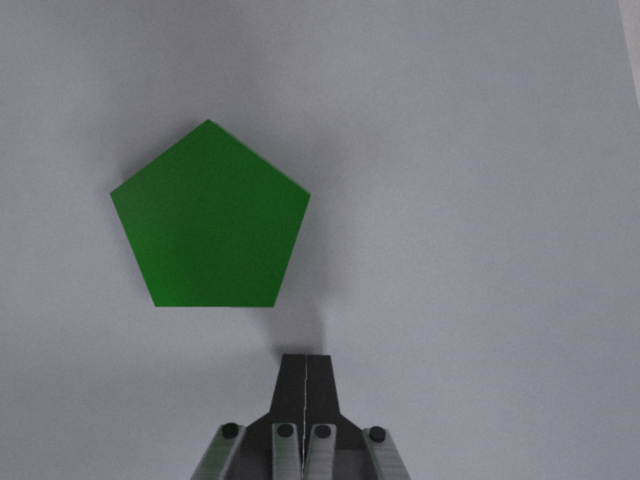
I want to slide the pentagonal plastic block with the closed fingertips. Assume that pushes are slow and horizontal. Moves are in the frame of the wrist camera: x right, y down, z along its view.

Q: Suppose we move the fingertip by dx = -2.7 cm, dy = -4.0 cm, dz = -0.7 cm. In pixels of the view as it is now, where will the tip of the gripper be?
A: (230, 266)

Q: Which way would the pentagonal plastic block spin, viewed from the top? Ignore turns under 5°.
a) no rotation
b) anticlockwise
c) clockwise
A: a

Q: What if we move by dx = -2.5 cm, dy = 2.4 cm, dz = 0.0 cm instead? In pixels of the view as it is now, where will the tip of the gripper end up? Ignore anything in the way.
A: (239, 435)

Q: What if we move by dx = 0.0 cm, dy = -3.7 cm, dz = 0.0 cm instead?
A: (306, 273)

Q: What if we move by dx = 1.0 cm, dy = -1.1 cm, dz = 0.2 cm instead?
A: (332, 340)

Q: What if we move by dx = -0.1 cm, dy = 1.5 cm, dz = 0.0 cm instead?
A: (303, 412)
